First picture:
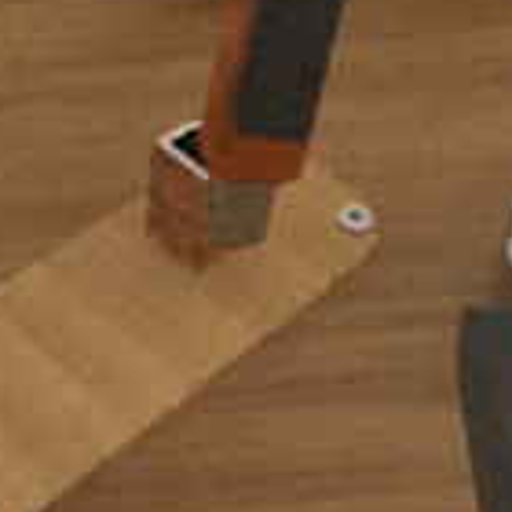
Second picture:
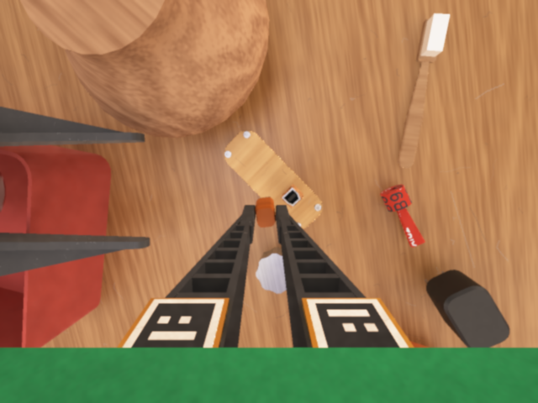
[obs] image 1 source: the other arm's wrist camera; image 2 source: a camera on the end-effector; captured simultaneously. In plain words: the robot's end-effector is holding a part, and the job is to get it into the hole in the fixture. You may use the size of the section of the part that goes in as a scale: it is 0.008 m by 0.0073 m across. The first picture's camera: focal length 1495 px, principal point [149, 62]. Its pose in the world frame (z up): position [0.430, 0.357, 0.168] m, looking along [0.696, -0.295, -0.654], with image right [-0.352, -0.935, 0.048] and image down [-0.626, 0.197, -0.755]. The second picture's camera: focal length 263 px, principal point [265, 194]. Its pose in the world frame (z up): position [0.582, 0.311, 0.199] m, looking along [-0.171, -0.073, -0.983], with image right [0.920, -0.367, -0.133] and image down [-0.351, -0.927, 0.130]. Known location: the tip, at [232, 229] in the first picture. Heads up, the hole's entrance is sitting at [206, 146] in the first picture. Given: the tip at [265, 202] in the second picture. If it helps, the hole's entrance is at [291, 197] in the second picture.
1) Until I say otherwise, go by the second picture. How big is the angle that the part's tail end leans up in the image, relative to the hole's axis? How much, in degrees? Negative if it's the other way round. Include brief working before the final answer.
Tip at [265, 202]
30 mm back along its center line: [265, 215]
If it were straight, that would be at [258, 210]
The difference has a component of 5.1 px down in the image
At about 1.71 px/mm, that's 5.1 / 1.71 = 3.0 mm
Its tail end leans asin(3.0 / 30) = 6° that way, so its tip points up in the image
=> -6

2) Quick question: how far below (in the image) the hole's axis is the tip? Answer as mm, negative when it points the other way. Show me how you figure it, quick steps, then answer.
Tip at [265, 202], hole at [291, 197]
Gap along the axis ≈ 2.2 mm
Pushed straight in, it lands at [266, 201]
Its miss has a component of 4.5 px down in the image
Scale that way ≈ 1.44 px/mm
Offset = 4.5 / 1.44 = 3.1 mm
=> +3.1

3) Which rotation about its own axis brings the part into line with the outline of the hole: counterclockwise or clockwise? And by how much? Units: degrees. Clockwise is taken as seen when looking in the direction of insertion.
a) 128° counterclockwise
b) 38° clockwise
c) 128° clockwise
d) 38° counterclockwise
d

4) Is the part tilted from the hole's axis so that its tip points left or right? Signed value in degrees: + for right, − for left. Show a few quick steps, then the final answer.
Tip at [265, 202]
30 mm back along its center line: [265, 215]
If it were straight, that would be at [258, 210]
The difference has a component of 6.9 px right
At about 1.73 px/mm, that's 6.9 / 1.73 = 4.0 mm
Its tail end leans asin(4.0 / 30) = 8° that way, so its tip points left
=> -8
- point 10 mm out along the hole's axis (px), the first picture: [211, 93]
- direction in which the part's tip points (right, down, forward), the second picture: [0.00, -0.23, 0.97]
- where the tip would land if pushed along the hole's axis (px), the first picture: [231, 240]

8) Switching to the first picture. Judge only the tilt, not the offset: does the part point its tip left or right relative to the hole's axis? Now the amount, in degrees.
5° left

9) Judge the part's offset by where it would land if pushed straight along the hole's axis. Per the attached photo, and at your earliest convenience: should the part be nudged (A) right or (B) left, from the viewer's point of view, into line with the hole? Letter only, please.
B

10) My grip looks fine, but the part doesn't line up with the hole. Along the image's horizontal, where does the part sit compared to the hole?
To the right of it.

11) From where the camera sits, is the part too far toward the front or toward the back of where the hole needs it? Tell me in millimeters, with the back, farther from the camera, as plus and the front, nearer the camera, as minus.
-17.4 mm
